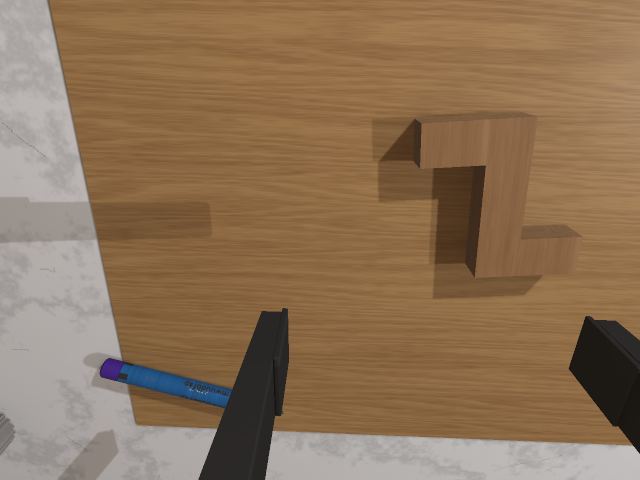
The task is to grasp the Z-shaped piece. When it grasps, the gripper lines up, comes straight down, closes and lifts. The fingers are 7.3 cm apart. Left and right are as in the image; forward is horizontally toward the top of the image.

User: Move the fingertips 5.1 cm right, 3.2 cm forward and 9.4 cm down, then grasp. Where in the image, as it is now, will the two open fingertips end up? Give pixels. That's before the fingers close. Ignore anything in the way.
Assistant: [423, 144] and [593, 147]

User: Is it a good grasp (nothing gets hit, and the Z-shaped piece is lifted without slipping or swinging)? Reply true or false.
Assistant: false

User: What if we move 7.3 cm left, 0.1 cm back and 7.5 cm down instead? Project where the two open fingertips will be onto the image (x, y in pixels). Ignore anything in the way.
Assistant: [136, 227] and [305, 231]

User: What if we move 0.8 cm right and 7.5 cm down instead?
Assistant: [325, 226] and [498, 230]

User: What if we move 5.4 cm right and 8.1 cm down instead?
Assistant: [429, 223] and [599, 227]
